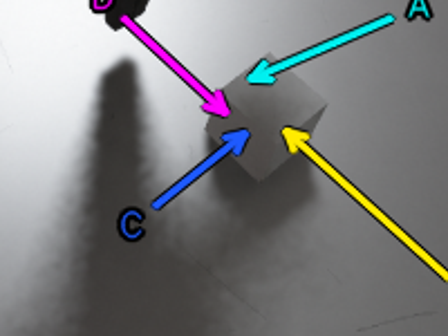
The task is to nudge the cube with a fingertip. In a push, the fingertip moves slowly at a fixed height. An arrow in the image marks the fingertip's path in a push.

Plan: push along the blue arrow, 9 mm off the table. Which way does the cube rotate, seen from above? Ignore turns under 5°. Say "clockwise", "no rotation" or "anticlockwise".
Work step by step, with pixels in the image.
The push goes from (155, 205) to (244, 133).
In the image, it goes mostly right.
The center of mass is at (264, 116).
The push's line passes through the center of mass.
Pushing right, through the center of mass, slides it with almost no turn.
Answer: no rotation
